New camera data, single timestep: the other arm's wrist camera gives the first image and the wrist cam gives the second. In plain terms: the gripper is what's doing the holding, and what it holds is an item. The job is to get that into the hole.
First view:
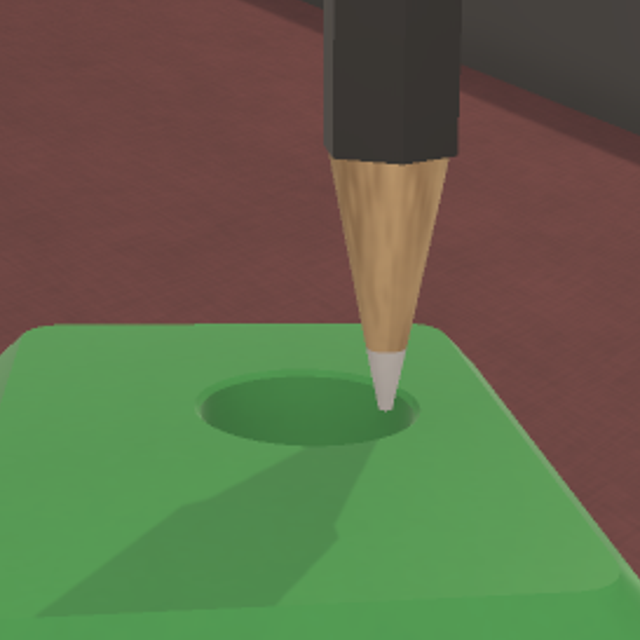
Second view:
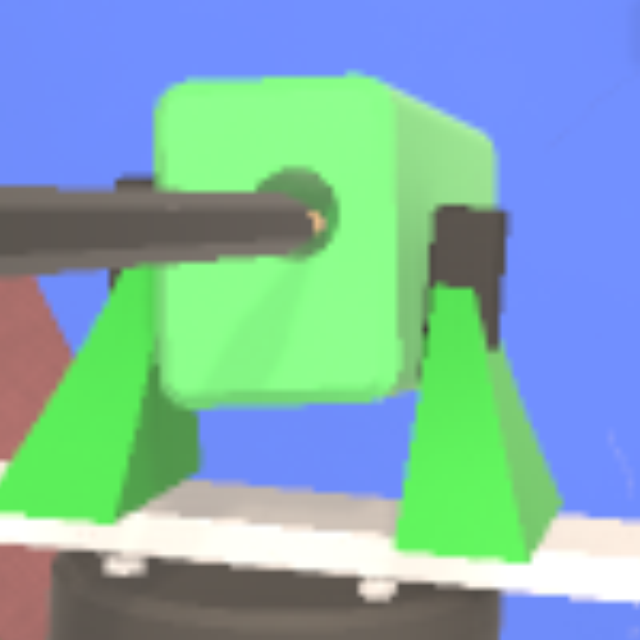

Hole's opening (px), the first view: [308, 404]
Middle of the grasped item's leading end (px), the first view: [385, 408]
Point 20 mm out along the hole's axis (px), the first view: [321, 52]
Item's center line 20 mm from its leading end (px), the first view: [390, 55]
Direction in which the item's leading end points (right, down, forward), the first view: [-0.02, 0.97, 0.24]
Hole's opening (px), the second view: [292, 214]
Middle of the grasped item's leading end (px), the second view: [323, 222]
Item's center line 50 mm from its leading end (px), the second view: [170, 227]
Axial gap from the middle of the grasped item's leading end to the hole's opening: 0 mm
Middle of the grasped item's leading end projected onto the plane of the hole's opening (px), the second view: [324, 222]
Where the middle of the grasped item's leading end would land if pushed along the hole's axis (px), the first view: [385, 411]
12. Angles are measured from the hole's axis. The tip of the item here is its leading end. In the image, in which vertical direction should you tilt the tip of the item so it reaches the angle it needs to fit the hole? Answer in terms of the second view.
Down
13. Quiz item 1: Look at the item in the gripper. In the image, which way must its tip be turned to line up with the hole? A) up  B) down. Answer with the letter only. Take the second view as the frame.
B
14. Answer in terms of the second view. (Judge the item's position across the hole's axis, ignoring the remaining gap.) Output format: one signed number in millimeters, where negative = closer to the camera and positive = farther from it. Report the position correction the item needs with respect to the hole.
4
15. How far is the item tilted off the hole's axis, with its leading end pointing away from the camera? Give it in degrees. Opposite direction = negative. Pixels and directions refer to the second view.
-1.9
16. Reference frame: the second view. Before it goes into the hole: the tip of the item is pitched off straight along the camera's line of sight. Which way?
Toward the lens
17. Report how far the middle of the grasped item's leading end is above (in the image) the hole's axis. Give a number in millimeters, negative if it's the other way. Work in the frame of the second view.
-1
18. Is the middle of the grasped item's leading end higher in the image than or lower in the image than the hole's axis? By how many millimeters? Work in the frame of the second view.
Lower, 1 mm
